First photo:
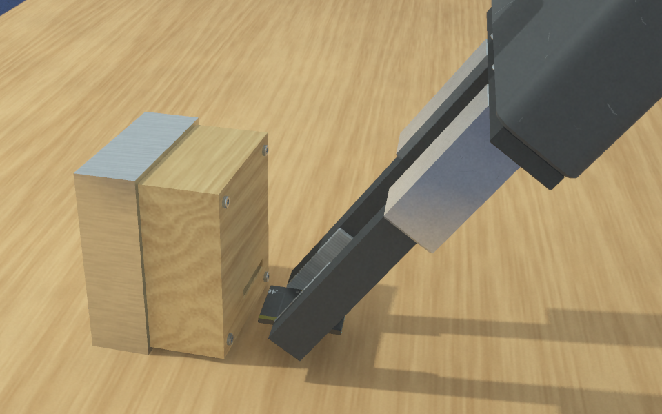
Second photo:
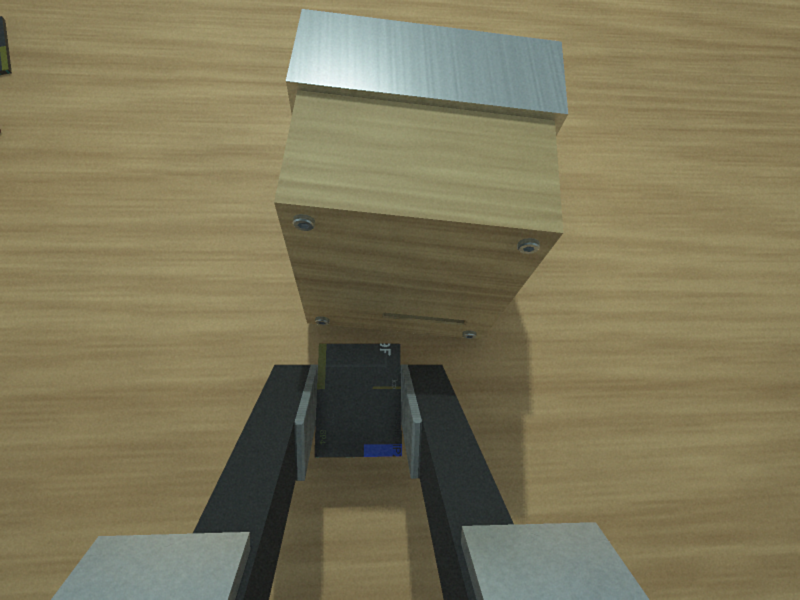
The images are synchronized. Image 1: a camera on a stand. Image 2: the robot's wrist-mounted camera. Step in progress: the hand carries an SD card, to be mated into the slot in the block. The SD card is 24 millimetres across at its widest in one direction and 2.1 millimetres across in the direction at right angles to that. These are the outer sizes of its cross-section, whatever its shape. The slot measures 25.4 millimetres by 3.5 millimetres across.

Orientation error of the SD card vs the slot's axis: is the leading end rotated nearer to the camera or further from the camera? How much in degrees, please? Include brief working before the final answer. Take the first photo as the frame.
If it were straight, the SD card would be seen about 76° from end-on
It's seen about 82° from end-on
Its back end leans 82 - 76 = 6° further from the camera, so its leading end points nearer to the camera
So: 6 deg nearer

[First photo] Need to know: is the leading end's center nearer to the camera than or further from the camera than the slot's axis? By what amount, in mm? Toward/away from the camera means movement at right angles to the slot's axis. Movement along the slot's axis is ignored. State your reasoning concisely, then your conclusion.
The first photo: leading end at (264, 303), slot at (253, 278)
The second photo: leading end at (359, 344), slot at (424, 319)
Let g be the gap along the axis, d the offset away from the first photo's camera, and s the offset downward in the first photo
s ≈ 9.3 mm
In the first photo it looks 5.6 mm out along the axis: 0.96 g + 0.26 d = 5.6
In the second photo it looks -18.9 mm across the axis (right is positive): 0.77 d - 0.64 s = -18.9
Solving: g = 10.4 mm, d = -16.8 mm
So: 16.8 mm nearer

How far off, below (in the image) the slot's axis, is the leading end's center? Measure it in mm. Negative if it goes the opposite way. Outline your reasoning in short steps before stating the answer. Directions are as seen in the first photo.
Leading end at (264, 303), slot at (253, 278)
Gap along the axis ≈ 10.5 mm
Pushed straight in, it lands at (238, 299)
Its miss has a component of 23.3 px toward the bottom of the picture
Scale that way ≈ 2.5 px/mm
Offset = 23.3 / 2.5 = 9.3 mm
So: 9.3
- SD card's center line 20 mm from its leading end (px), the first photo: (314, 310)
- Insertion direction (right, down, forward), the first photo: [-0.97, -0.12, 0.20]
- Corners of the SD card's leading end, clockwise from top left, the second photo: (318, 343), (400, 343), (399, 345), (319, 344)
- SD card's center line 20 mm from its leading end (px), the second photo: (359, 412)
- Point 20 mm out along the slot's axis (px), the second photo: (421, 382)
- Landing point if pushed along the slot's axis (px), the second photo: (363, 311)

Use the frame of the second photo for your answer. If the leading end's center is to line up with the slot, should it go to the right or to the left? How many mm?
19.1 mm right

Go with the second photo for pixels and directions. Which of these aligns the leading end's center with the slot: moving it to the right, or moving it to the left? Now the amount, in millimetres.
19.1 mm right

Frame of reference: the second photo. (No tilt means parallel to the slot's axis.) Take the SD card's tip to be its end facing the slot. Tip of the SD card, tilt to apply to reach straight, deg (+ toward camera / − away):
-4°

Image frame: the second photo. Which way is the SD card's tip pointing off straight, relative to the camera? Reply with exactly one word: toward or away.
toward
